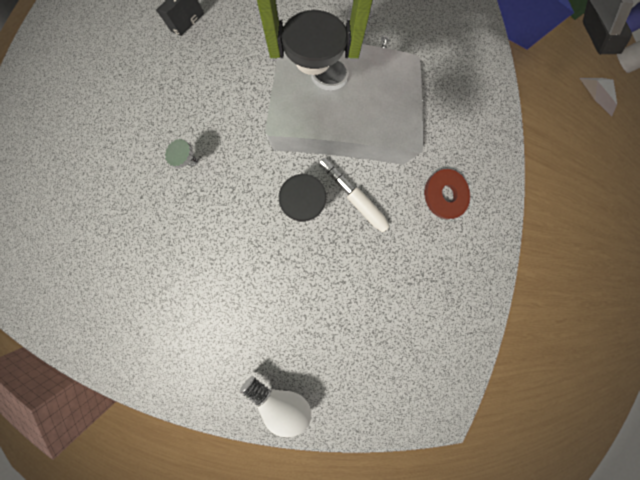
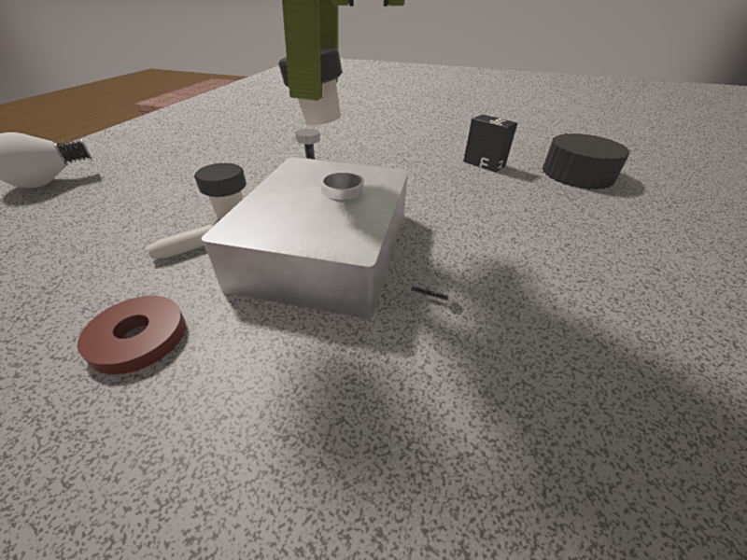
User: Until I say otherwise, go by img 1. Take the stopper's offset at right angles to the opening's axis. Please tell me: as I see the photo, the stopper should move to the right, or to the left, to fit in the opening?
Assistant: To the right

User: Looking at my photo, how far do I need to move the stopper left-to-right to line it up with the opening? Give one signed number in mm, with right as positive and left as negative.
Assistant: +10 mm

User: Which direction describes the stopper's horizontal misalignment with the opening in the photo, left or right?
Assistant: Left

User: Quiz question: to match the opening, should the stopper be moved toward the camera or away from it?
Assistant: Away from it

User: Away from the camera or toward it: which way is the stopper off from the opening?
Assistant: toward

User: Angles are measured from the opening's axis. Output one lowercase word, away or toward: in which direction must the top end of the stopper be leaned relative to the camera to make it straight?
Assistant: away

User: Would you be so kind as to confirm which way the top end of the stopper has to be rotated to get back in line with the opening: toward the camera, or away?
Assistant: Away

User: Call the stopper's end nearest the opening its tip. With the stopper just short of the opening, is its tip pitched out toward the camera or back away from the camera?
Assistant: Back away from the camera
